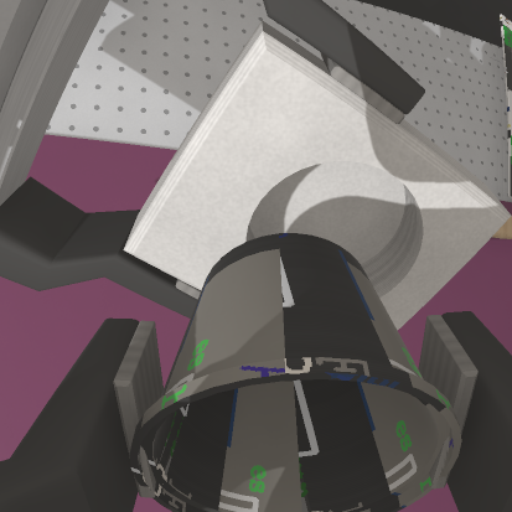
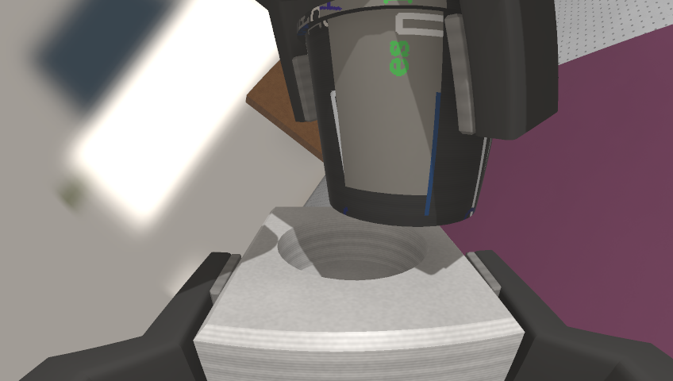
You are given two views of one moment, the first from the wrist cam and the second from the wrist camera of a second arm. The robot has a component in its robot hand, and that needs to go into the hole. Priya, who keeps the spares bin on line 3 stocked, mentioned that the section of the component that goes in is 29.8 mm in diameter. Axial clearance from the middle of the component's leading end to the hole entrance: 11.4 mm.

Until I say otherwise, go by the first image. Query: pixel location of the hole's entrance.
[336, 244]

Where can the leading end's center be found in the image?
[286, 304]

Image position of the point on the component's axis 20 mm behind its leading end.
[292, 394]

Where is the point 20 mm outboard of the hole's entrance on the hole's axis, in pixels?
[353, 315]

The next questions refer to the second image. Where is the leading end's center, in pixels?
[402, 200]

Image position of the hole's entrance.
[352, 241]

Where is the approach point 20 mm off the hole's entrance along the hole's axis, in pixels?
[354, 154]

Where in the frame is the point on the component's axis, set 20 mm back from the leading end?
[406, 100]

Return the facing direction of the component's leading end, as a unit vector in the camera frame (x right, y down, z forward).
[0.00, 0.97, 0.25]

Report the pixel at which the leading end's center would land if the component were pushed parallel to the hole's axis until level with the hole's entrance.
[399, 251]

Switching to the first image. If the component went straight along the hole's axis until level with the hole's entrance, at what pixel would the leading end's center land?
[283, 266]

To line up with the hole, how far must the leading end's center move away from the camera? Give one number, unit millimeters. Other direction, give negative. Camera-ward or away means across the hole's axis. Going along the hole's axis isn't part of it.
-3.2

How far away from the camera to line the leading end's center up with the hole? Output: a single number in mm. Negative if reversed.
-3.2

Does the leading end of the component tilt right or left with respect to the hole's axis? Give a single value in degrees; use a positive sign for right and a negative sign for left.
0
